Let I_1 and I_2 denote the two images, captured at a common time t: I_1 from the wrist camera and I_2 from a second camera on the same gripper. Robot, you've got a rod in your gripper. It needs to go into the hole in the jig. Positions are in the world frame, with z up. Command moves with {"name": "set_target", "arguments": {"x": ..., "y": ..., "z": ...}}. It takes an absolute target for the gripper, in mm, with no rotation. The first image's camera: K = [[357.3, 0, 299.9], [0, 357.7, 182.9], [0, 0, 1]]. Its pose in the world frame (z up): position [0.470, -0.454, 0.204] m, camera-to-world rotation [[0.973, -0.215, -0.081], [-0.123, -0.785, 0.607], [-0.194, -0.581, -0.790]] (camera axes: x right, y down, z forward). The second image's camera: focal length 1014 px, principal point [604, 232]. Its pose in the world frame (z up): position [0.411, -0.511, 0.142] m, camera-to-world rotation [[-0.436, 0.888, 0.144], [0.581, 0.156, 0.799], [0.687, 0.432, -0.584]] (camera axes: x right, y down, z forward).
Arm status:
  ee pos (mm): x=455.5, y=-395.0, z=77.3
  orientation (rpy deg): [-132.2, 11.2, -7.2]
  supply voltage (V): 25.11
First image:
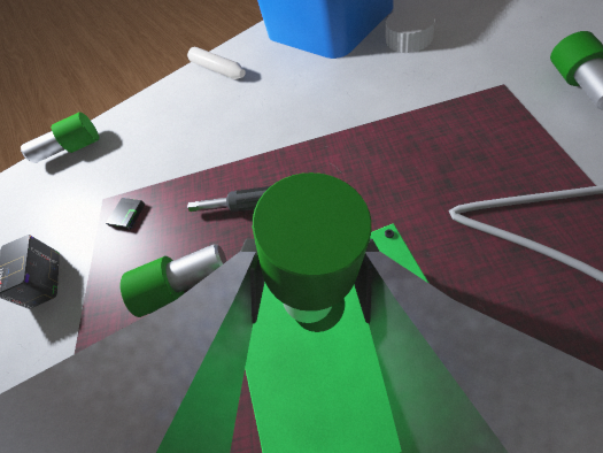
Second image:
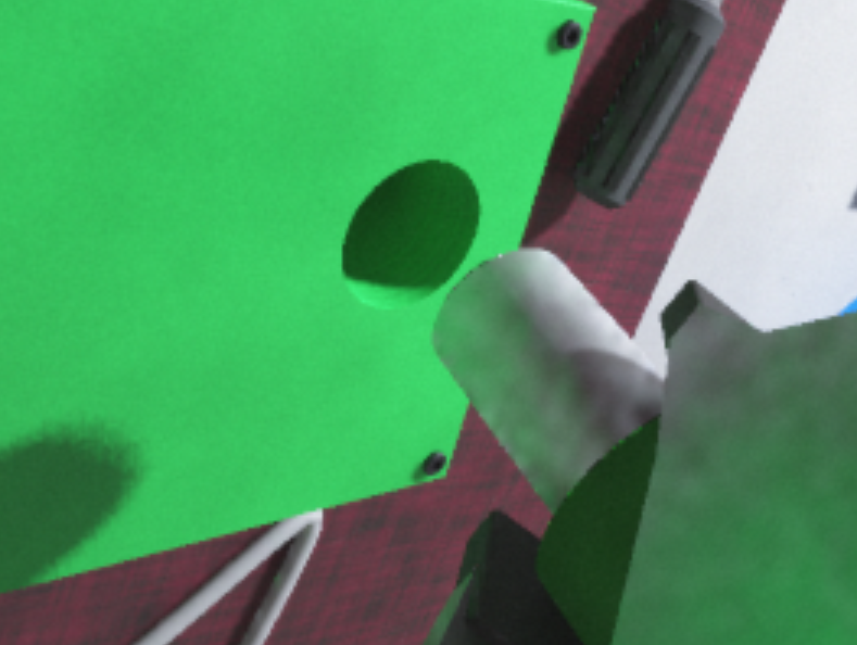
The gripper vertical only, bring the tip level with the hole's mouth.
{"name": "set_target", "arguments": {"x": 455.5, "y": -395.0, "z": 50.2}}
